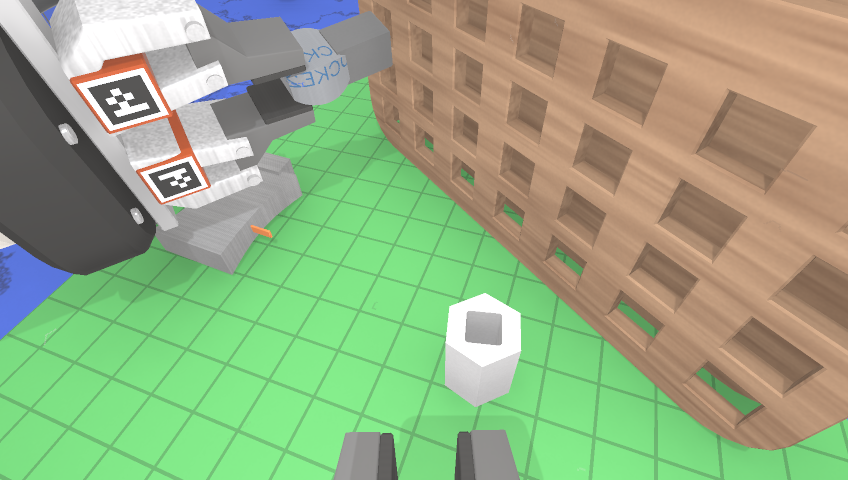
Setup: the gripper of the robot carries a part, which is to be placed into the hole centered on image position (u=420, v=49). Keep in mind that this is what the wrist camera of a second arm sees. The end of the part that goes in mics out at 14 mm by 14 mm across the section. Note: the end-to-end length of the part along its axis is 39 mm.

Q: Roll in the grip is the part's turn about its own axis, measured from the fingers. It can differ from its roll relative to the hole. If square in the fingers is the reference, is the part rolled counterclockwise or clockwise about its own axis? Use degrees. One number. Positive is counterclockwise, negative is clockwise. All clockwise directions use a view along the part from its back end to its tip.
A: 0.1

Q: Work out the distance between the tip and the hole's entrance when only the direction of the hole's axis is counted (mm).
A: 12 mm

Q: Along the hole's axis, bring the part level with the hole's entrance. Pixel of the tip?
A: (409,29)

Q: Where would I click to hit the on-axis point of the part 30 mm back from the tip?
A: (306,69)

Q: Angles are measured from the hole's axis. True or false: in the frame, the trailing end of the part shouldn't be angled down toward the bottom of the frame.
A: True

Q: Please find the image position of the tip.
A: (382,38)

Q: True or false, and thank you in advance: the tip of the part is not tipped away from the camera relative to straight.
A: True

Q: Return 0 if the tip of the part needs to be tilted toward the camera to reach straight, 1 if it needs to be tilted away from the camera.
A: 1

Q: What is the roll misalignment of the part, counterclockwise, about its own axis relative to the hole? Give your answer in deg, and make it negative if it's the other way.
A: -11.1

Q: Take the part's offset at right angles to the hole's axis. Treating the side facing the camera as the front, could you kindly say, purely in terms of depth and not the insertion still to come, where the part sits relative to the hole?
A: Behind it

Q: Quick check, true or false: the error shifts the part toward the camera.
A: False

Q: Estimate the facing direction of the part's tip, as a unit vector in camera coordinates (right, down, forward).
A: [0.85, -0.47, 0.24]

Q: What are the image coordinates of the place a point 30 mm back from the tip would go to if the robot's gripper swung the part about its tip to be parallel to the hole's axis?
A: (305,62)
